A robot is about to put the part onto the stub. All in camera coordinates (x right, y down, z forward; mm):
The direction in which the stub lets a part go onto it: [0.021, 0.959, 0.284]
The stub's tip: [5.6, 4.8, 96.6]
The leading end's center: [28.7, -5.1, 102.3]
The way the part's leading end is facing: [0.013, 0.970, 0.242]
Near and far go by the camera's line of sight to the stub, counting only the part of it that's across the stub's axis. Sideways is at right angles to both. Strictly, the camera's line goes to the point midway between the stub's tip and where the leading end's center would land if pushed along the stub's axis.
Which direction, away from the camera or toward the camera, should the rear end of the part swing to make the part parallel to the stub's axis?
Toward
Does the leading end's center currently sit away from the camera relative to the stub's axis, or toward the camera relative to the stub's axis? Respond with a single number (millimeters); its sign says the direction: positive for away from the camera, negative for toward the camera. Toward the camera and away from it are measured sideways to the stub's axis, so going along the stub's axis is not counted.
+12.1
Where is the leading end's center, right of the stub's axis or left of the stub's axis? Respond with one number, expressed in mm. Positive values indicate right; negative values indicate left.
+21.5
